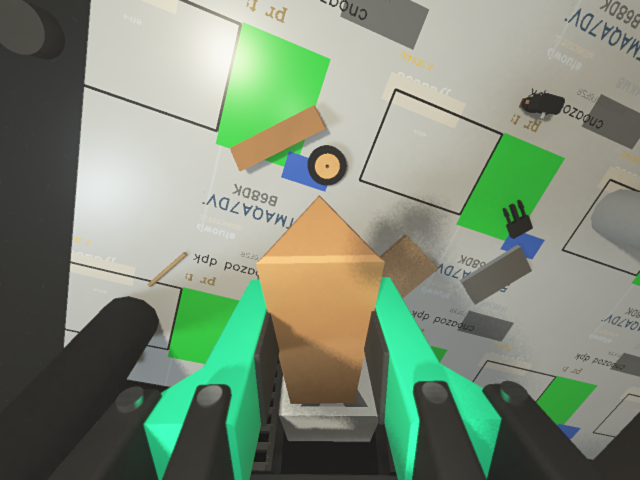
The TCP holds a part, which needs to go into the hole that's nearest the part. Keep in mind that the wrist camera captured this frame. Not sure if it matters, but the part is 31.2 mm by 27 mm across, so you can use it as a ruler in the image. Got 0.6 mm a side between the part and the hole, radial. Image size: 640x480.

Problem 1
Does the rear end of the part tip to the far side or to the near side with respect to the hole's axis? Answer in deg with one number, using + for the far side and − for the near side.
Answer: 0.0
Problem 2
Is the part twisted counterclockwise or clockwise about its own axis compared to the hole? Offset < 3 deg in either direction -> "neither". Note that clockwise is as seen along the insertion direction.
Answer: neither
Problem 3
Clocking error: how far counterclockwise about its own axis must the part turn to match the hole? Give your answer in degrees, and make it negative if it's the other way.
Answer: -1.3
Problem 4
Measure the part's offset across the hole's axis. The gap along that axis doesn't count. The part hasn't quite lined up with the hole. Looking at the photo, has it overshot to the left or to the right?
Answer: It has overshot to the left.
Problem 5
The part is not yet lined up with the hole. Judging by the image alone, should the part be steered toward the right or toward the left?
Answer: Toward the right
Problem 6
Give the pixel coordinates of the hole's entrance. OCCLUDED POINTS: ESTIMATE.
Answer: (333, 385)
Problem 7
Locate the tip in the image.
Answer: (322, 384)
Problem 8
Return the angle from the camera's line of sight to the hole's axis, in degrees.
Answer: 18.8 deg
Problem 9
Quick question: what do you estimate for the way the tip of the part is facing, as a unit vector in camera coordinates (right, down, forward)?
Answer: [0.01, 0.72, 0.70]
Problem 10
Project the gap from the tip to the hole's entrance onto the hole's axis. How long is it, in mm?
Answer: 2 mm
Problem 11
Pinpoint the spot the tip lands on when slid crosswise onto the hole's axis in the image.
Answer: (333, 384)
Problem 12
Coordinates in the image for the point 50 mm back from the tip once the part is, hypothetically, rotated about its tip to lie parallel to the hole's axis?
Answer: (321, 338)
